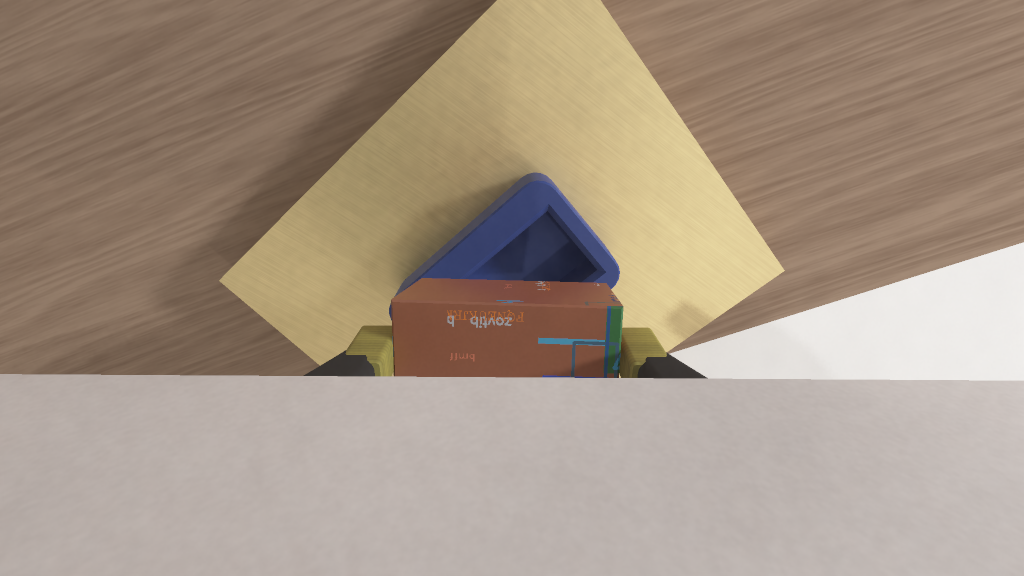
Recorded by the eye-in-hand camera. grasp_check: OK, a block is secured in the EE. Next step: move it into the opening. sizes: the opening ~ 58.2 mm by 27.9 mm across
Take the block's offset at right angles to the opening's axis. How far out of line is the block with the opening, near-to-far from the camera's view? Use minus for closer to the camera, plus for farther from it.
+1.0 mm
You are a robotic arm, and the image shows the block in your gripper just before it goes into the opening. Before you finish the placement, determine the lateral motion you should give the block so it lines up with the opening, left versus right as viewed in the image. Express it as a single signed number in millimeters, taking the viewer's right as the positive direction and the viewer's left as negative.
-0.8 mm
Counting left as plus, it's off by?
-0.8 mm
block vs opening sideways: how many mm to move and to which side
0.8 mm, left
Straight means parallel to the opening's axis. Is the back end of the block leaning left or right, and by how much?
Left, 4°
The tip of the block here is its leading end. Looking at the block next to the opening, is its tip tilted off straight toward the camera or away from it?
Its tip is tilted off away from the camera.
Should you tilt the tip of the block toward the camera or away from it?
toward
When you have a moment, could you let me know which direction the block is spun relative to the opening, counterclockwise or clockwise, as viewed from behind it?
Clockwise
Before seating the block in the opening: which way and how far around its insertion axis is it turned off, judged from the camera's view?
clockwise 42°
